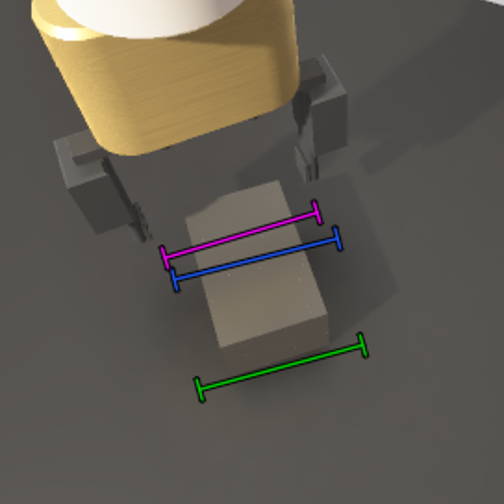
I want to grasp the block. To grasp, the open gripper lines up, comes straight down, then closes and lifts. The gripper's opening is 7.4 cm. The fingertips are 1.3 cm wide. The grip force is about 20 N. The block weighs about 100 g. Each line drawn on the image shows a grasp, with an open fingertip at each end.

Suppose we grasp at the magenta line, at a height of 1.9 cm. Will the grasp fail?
No
